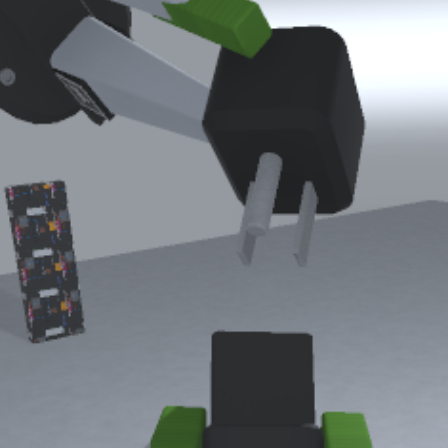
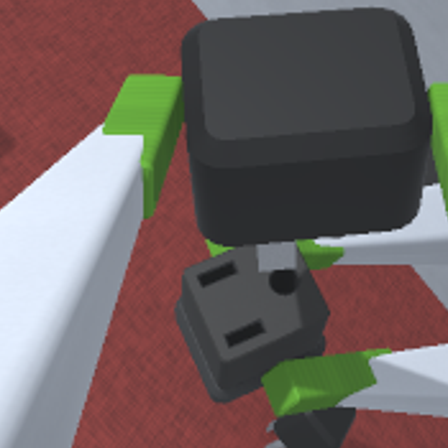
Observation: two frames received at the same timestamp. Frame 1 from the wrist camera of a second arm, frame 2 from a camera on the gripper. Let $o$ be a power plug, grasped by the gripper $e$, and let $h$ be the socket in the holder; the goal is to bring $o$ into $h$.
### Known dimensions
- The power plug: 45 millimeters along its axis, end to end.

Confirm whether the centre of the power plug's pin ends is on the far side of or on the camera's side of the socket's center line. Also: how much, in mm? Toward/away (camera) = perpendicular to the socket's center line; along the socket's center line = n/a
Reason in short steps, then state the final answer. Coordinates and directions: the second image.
The second image: tip at [302, 232], socket at [256, 292]
The first image: tip at [264, 246], socket at [259, 353]
Let g be the gap along the axis, d the offset away from the second image's camera, and s the offset to the right in the second image
s ≈ 6.0 mm
In the second image it looks 11.5 mm out along the axis: 0.32 g + 0.95 d - 0.04 s = 11.5
In the first image it looks 22.4 mm out along the axis: 0.92 g + 0.21 d + 0.33 s = 22.4
Solving: g = 21.0 mm, d = 5.3 mm
=> 5.3 mm to the far side
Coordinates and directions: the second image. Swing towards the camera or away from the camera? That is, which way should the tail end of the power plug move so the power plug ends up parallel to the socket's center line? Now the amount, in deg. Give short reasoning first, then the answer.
Tip at [302, 232]
30 mm back along its center line: [303, 132]
If it were straight, that would be at [320, 160]
The difference has a component of 25.4 px away from the camera
At about 5.77 px/mm, that's 25.4 / 5.77 = 4.4 mm
Its tail end leans asin(4.4 / 30) = 8° that way, so its tip points towards the camera
=> 8° towards
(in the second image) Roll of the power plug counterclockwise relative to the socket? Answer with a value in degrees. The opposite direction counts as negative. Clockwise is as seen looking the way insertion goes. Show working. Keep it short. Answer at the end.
Across its tip, its midline runs from [255, 237] to [348, 228]
Matched to the socket, that would run from [259, 250] to [343, 215]
So it's rolled about 20° clockwise
=> -20
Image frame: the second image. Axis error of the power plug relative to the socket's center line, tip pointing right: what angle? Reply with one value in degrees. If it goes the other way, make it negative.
6
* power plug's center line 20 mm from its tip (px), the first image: [279, 169]
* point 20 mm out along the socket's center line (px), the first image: [258, 269]
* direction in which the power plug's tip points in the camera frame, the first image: [-0.16, 0.92, -0.37]
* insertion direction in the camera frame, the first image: [0.03, 0.94, -0.35]
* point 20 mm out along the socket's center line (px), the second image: [262, 255]
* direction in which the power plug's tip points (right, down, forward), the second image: [-0.05, 0.63, 0.77]
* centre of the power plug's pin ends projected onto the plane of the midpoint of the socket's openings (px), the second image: [292, 273]
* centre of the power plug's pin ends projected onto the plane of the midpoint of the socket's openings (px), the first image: [265, 338]
